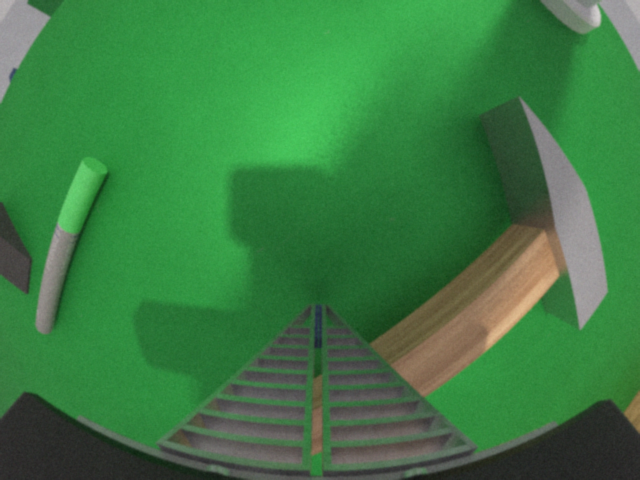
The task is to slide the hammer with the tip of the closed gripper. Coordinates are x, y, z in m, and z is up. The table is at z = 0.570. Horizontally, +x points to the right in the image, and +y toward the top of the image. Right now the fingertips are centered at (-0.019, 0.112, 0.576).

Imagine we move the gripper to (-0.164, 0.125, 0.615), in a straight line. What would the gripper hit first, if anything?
Nothing

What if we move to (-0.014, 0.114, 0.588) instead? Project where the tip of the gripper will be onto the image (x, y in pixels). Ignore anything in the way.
(331, 314)
